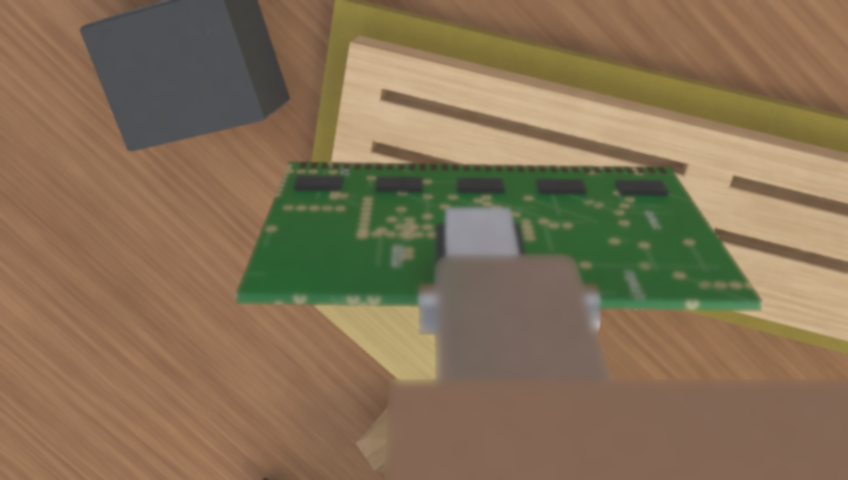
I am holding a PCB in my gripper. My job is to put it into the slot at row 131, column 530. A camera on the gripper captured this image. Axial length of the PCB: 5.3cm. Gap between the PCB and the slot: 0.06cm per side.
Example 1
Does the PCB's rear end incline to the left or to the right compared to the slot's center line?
Right
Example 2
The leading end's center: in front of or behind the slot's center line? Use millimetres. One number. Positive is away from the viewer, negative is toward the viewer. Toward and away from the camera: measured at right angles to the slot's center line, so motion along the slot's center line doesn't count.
-3.4
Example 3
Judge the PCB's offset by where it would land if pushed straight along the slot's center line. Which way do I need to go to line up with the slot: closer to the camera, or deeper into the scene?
Deeper into the scene.
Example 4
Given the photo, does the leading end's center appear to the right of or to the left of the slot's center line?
Left
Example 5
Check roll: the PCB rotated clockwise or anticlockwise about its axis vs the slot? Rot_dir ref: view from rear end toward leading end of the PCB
Anticlockwise
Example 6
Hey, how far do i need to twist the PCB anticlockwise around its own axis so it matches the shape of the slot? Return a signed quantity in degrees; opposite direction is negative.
-10
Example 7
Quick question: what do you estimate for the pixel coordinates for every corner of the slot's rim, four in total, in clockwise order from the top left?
[382, 88], [687, 164], [683, 175], [380, 100]
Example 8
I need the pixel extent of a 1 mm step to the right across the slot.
4.4
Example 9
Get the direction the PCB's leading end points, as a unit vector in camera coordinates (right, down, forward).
[0.00, -0.41, 0.91]
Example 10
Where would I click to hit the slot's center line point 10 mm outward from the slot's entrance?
[526, 144]
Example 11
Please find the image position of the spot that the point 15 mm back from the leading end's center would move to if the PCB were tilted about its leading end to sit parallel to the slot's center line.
[466, 195]
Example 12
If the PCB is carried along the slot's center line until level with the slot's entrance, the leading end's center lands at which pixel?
[508, 106]
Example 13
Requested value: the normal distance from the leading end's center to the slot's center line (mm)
7.7 mm
